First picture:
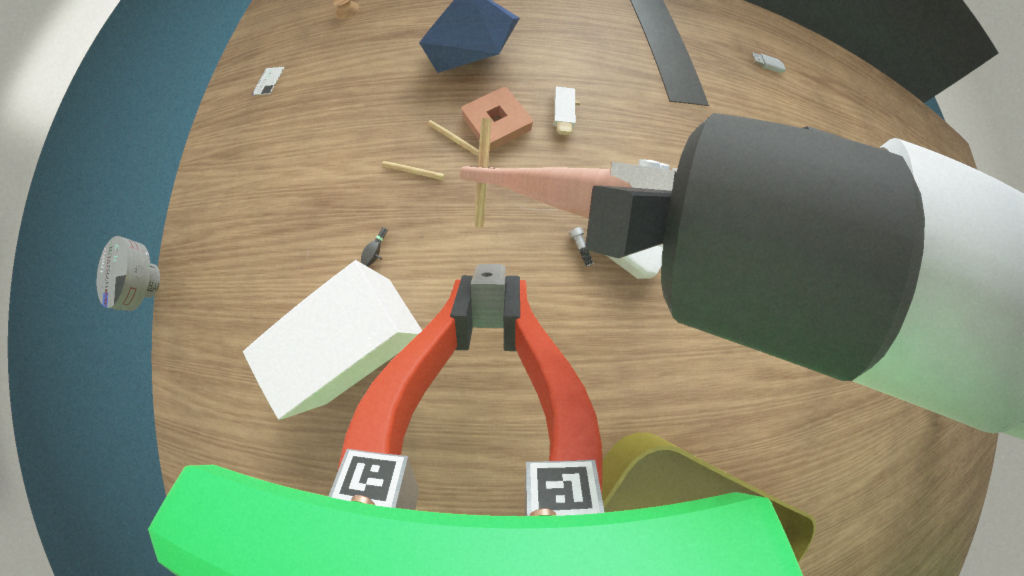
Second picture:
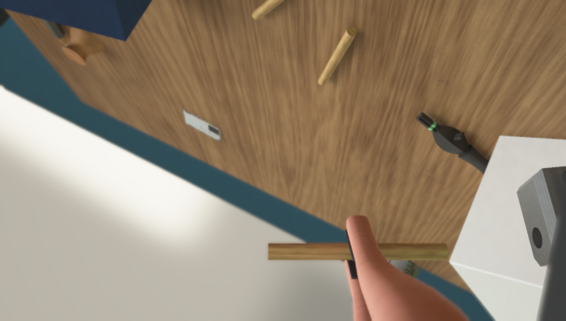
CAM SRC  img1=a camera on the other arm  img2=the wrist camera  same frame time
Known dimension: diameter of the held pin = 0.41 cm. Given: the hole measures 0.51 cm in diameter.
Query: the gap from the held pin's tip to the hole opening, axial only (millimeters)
21.7 mm

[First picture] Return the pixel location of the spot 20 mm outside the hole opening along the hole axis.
(486, 229)

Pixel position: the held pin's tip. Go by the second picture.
(445, 251)

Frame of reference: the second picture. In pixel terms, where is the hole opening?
(537, 237)

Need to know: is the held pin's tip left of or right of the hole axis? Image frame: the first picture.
Left

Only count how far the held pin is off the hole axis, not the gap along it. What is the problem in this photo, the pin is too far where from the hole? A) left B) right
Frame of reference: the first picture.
A

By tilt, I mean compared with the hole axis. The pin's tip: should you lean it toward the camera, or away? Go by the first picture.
away

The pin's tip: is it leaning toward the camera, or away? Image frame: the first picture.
toward

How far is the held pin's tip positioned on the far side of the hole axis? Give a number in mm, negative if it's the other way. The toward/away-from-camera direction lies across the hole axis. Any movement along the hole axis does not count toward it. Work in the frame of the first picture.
-0.7

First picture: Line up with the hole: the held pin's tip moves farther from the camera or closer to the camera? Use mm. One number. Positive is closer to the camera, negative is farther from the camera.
-0.7

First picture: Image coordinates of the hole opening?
(486, 274)

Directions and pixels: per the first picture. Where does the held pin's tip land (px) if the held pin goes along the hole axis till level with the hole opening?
(480, 275)

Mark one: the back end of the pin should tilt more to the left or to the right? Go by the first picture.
left

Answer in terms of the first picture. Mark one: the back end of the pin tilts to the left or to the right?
right

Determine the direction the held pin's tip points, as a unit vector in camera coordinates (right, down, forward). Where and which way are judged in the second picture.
[1.00, 0.00, 0.00]

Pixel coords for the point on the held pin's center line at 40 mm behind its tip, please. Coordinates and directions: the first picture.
(485, 129)

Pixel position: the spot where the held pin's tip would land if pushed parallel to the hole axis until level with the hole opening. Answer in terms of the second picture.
(533, 244)

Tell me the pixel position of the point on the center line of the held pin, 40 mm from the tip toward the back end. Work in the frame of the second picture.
(285, 251)

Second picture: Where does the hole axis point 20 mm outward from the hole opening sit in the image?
(454, 244)

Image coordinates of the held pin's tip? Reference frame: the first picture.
(479, 226)

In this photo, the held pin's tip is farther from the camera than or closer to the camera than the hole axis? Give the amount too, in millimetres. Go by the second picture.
Farther, 2.6 mm

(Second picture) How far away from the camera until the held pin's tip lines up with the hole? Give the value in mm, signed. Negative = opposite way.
-2.6

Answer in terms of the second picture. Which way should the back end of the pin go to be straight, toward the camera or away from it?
Away from the camera, by 3.3°.
